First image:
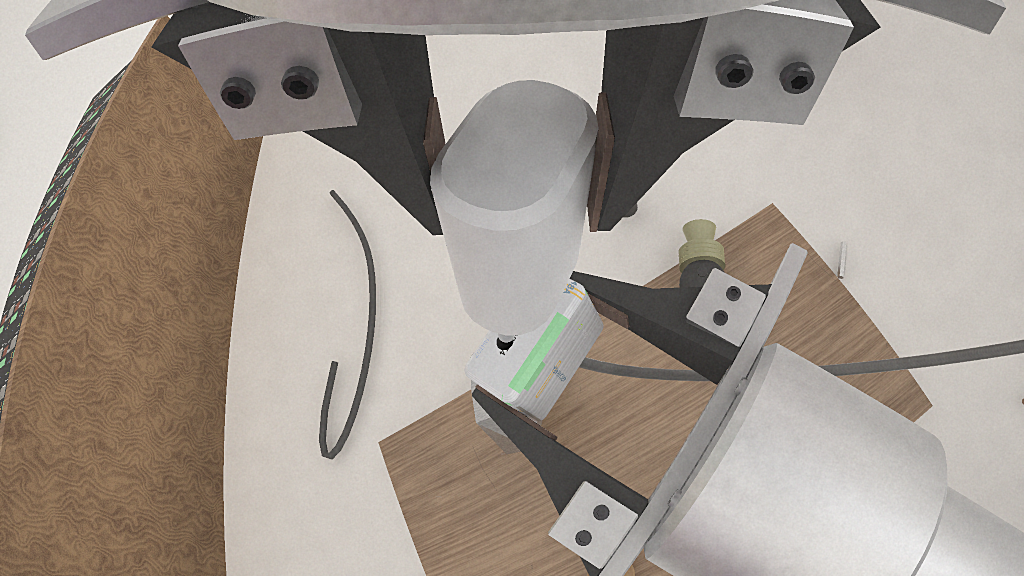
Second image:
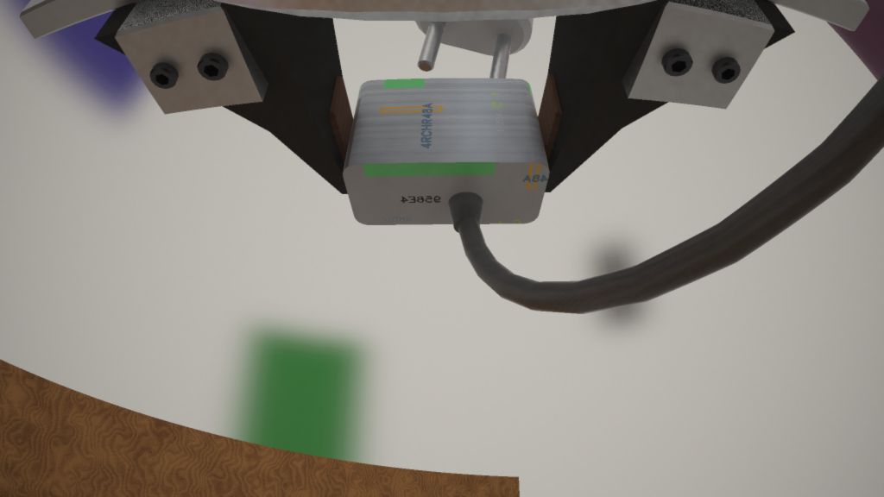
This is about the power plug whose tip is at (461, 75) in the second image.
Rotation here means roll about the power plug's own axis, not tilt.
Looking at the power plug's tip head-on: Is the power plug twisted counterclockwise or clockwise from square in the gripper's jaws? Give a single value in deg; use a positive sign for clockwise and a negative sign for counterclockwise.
-26

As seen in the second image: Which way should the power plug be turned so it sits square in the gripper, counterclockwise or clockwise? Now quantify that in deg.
26 deg clockwise

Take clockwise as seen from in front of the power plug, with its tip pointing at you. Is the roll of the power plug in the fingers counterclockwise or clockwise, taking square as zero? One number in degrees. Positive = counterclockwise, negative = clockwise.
26
